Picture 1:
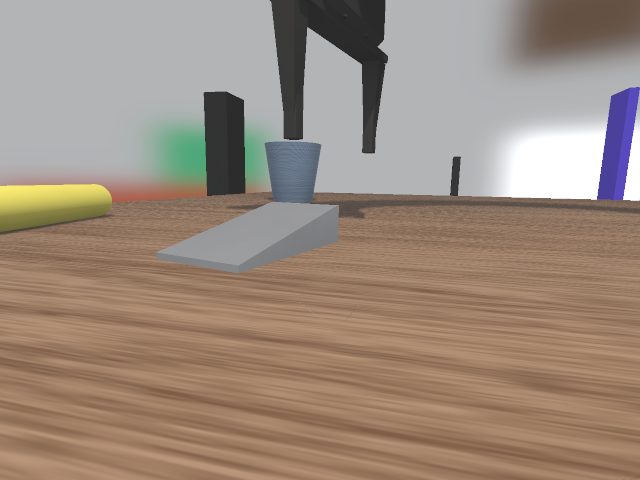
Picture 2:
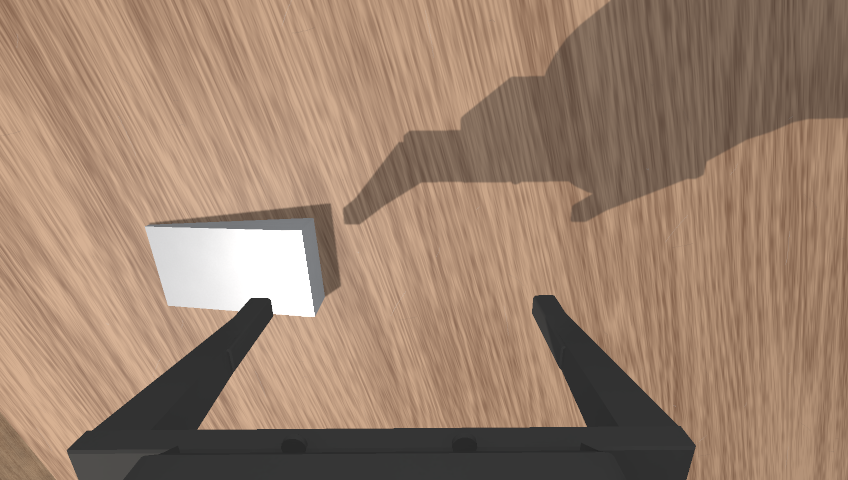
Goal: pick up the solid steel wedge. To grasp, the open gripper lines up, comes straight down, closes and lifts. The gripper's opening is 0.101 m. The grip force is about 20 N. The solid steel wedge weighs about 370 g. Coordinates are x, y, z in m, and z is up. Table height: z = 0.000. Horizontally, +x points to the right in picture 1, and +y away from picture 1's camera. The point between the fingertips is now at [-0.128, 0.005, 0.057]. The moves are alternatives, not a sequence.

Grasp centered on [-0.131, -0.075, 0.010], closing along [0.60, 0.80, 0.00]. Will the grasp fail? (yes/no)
yes

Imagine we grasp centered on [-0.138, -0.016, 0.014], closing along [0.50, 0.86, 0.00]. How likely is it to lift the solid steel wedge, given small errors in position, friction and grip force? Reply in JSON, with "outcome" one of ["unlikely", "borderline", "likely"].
{"outcome": "unlikely"}

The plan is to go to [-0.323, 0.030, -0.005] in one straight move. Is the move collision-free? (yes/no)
no
